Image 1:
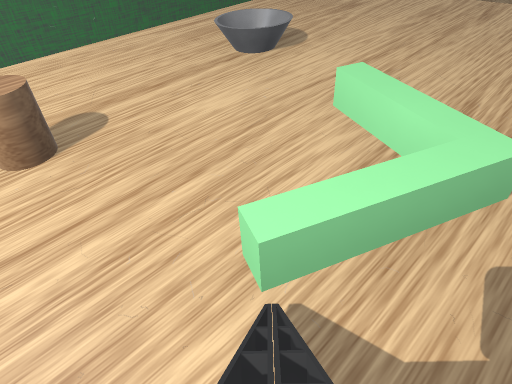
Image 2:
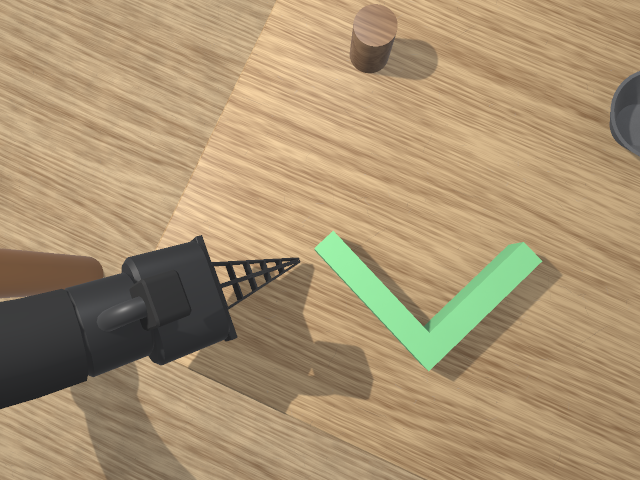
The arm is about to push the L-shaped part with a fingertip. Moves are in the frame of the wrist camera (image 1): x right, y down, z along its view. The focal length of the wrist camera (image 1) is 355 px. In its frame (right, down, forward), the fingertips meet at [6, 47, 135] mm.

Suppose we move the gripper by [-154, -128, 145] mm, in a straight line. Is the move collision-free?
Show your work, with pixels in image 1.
Path of the gripper's tip: [272, 314] to [68, 88]
Height above the table: 12 mm to 26 mm
After 225 mm, a finger hits the cylinder at [20, 86].
Answer: No.

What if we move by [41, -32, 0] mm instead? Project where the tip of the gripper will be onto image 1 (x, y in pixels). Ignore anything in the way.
[380, 229]
